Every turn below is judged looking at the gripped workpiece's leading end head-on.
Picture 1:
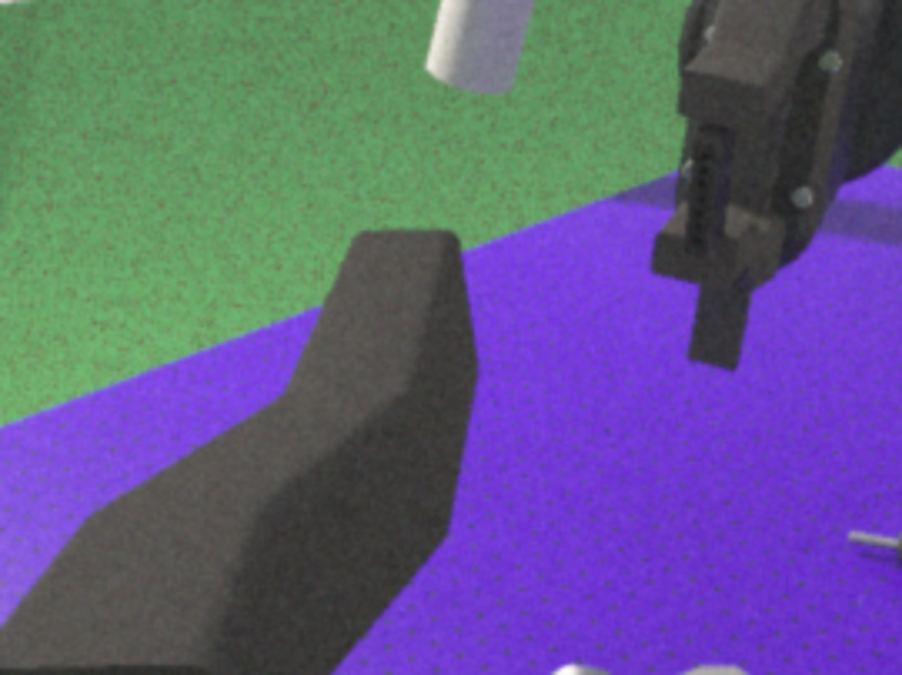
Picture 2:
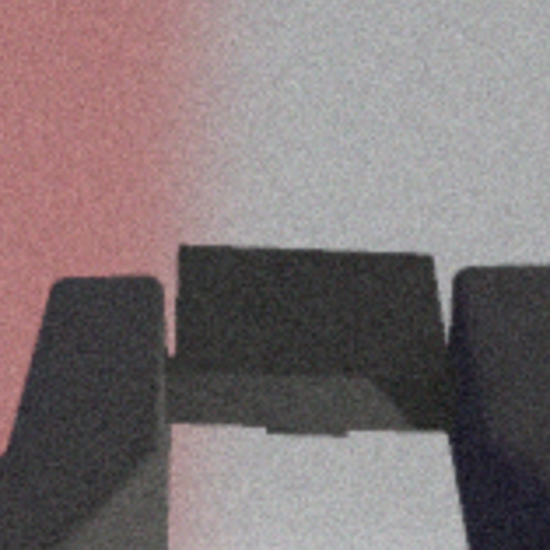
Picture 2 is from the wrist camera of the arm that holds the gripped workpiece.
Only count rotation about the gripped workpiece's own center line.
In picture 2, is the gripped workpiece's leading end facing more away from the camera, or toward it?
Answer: away
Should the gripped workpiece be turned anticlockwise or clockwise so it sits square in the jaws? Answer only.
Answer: clockwise
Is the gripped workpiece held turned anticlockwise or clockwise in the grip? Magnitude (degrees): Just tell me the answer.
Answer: anticlockwise, 4°
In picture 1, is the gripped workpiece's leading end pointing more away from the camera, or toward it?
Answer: toward
